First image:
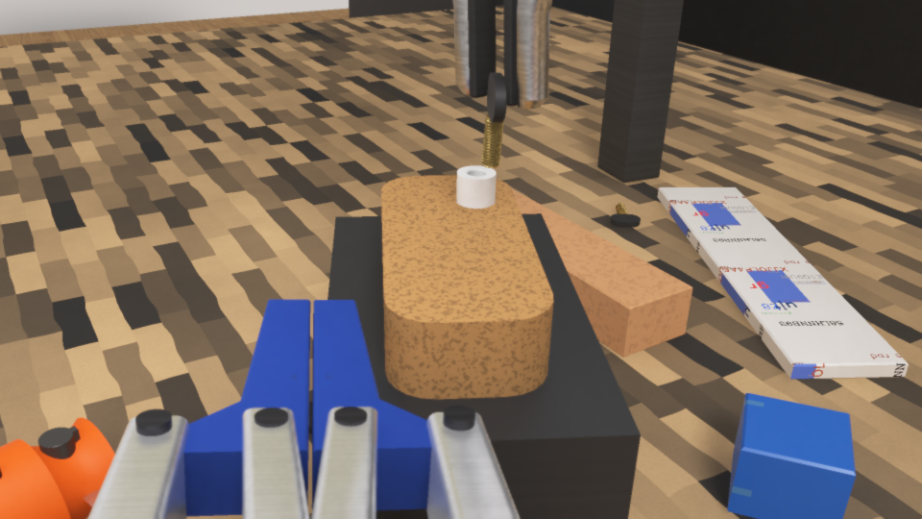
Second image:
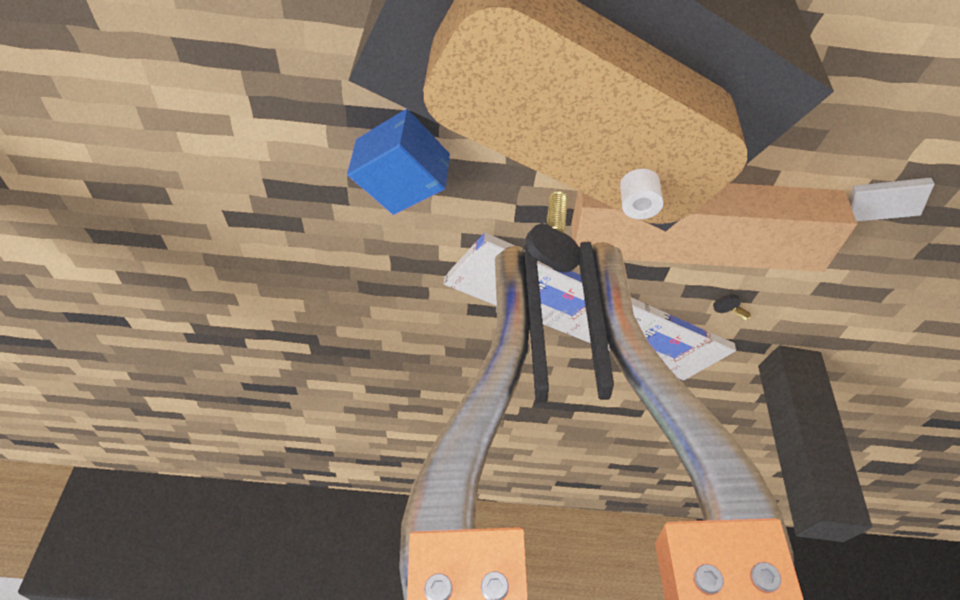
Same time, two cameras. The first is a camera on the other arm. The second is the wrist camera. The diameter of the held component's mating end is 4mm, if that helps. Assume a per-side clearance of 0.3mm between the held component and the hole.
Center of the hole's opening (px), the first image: (476, 172)
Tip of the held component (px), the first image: (490, 164)
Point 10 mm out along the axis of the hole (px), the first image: (477, 133)
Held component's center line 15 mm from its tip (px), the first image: (496, 97)
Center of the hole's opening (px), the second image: (642, 205)
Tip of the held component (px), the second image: (558, 197)
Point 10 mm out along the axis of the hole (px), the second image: (646, 235)
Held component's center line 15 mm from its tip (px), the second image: (553, 248)
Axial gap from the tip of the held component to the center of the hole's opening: 11.0 mm
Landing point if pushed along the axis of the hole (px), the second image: (558, 163)
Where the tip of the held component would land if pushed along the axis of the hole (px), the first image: (488, 212)
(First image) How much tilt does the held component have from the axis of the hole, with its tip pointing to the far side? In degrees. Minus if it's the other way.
+4
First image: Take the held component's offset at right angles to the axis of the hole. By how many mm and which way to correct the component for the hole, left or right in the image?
3.1 mm left
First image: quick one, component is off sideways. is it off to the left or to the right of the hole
to the right
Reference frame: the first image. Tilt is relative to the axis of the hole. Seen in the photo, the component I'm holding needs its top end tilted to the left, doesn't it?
Yes
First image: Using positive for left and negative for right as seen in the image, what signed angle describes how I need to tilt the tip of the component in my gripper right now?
-3°
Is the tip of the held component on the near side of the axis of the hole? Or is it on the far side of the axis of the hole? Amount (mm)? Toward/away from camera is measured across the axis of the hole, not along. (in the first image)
Near side, 24.6 mm
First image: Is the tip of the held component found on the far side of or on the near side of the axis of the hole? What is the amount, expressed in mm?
Near side, 24.6 mm
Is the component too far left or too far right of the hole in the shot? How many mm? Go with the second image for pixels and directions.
Left, 18.8 mm
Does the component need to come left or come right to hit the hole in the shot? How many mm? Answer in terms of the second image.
Right, 18.8 mm
